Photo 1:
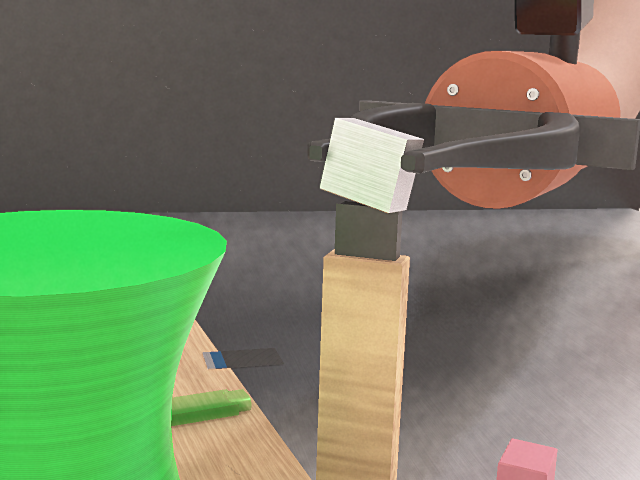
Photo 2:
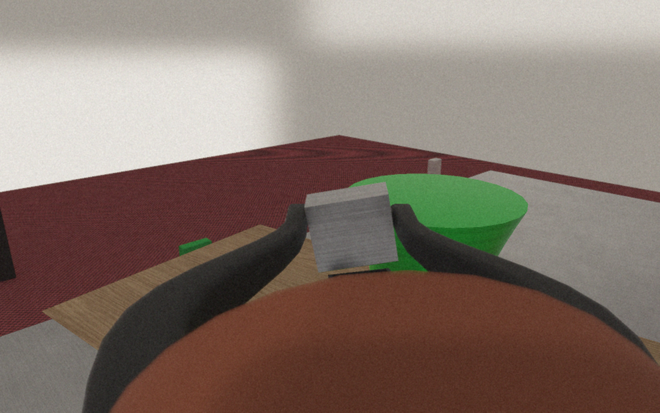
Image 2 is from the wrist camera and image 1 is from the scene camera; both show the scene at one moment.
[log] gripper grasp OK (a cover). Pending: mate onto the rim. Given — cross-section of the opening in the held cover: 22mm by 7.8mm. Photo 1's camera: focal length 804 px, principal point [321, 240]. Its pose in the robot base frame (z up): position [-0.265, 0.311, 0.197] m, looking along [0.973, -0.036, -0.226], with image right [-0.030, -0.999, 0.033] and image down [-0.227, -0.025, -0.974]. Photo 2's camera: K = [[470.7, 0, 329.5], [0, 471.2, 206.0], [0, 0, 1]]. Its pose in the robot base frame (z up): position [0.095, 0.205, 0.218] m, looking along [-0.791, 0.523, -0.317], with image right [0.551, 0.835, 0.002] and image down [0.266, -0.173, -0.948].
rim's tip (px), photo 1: [369, 204]
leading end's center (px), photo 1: [362, 199]
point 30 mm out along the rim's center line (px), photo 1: [373, 110]
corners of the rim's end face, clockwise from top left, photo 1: [336, 203], [341, 200], [402, 205], [398, 209]
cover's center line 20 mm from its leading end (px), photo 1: [377, 137]
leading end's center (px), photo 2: [357, 258]
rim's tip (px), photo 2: [361, 275]
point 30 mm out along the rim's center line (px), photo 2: [364, 184]
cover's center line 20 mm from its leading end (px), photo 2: [347, 202]
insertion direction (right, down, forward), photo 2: [0.00, 0.95, 0.32]
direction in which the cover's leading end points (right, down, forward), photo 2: [0.18, 0.92, 0.36]
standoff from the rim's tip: 2.7 mm
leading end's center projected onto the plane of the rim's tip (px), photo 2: [357, 266]
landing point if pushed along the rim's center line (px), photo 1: [362, 208]
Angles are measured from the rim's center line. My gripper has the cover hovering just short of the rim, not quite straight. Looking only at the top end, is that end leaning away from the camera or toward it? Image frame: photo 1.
Toward the camera.
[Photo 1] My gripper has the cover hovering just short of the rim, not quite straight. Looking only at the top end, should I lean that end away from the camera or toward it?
Away from the camera.
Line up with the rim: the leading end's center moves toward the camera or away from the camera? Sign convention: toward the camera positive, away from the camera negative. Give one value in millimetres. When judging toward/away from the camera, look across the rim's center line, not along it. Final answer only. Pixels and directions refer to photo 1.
-6.4
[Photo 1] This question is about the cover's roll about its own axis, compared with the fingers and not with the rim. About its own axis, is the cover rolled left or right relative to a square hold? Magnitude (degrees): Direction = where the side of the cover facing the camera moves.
left, 2°
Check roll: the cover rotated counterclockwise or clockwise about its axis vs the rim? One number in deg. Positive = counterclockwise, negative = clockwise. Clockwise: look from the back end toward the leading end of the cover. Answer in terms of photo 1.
-16
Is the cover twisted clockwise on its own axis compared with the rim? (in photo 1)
yes
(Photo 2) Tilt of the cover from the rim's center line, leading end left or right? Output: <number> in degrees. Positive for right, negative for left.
10
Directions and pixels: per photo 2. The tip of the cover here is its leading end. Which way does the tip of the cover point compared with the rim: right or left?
Right
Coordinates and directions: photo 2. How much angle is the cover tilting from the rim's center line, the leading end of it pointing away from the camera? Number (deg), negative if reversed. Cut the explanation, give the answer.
4
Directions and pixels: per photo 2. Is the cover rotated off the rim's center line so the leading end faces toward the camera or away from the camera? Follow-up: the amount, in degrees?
away, 4°
